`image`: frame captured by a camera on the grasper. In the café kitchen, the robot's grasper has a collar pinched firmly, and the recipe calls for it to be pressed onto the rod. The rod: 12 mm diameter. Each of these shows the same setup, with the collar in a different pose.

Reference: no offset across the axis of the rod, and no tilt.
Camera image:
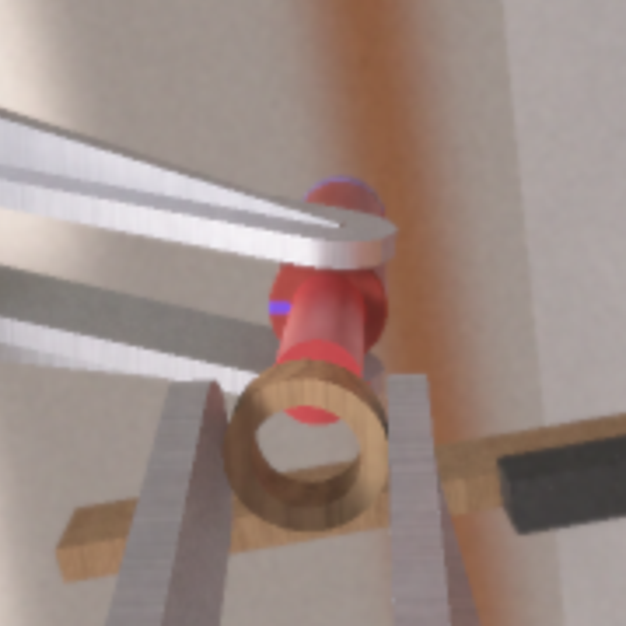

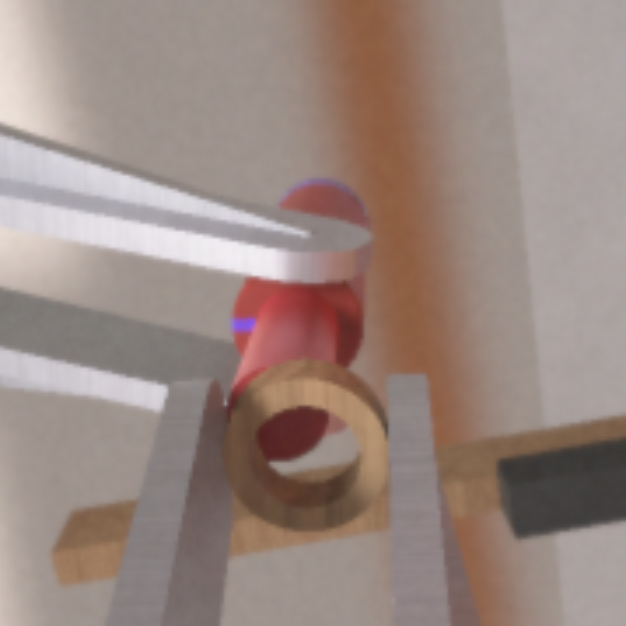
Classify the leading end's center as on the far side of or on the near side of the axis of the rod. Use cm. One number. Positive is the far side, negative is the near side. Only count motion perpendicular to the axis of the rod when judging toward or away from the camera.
0.15
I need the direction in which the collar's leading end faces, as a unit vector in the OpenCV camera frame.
[0.00, -0.42, 0.91]
